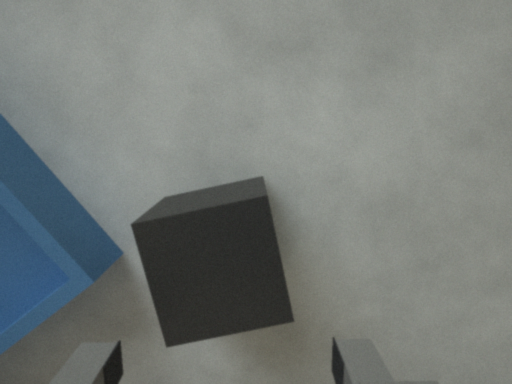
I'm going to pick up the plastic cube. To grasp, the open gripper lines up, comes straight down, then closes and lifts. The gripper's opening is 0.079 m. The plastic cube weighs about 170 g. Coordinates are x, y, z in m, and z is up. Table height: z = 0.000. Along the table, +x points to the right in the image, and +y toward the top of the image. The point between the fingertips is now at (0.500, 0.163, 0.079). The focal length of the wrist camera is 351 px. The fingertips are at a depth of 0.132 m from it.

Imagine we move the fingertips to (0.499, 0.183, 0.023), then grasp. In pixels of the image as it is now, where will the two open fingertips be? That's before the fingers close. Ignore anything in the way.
(157, 253) and (307, 252)

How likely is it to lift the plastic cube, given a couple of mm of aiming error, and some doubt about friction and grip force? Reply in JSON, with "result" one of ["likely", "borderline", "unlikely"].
{"result": "likely"}
